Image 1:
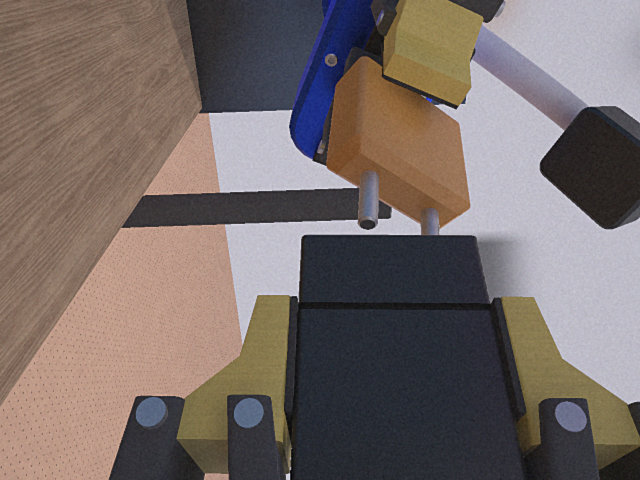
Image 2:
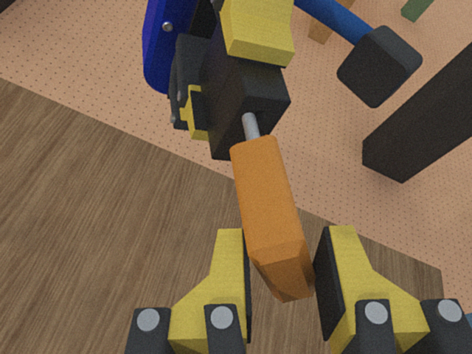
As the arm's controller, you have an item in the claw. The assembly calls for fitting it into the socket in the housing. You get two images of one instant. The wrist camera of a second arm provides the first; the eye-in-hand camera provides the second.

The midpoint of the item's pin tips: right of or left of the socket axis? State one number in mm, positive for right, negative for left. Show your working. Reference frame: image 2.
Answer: Tip at [254, 135], socket at [248, 133]
Gap along the axis ≈ 3.8 mm
Pushed straight in, it lands at [252, 126]
Its miss has a component of 5.5 px right
Scale that way ≈ 2.86 px/mm
Offset = 5.5 / 2.86 = 1.9 mm
Final answer: 1.9
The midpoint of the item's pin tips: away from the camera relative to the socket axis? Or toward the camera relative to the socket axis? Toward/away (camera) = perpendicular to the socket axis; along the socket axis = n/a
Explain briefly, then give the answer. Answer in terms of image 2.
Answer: Image 2: tip at [254, 135], socket at [248, 133]
Image 1: tip at [401, 243], socket at [385, 257]
Let g be the gap along the axis, d the offset away from image 2's camera, and s the offset to the right in image 2
s ≈ 1.9 mm
In image 2 it looks 1.1 mm out along the axis: 0.8 g + 0.61 d - 0.01 s = 1.1
In image 1 it looks 3.6 mm across the axis (right is positive): -0.78 d + 0.63 s = 3.6
Solving: g = 3.7 mm, d = -3.1 mm
Final answer: toward
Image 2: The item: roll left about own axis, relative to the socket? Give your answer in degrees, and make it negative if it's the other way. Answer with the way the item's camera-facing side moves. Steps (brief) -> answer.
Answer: Across its tip, its midline runs from [248, 136] to [260, 133]
Matched to the socket, that would run from [249, 134] to [260, 136]
So it's rolled about 36° left
Final answer: 36
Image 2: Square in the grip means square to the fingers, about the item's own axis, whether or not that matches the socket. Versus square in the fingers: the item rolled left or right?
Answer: left
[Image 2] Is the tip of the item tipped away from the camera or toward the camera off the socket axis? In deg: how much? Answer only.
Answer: away, 5°
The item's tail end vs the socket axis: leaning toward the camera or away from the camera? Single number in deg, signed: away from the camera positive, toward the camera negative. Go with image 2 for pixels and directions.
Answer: -5
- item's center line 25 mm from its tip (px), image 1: [399, 166]
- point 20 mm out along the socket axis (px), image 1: [380, 189]
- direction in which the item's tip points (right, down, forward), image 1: [-0.09, 0.77, -0.63]
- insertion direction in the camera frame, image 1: [-0.02, 0.80, -0.60]
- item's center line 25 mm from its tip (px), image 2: [269, 195]
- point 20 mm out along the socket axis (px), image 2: [259, 180]
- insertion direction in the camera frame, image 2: [-0.16, -0.84, 0.52]
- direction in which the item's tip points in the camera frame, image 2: [-0.14, -0.80, 0.59]
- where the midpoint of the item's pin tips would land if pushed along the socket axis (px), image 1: [402, 257]
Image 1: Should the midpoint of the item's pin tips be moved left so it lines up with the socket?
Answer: yes
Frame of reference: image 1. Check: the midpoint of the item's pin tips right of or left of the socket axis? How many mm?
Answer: right, 3.6 mm
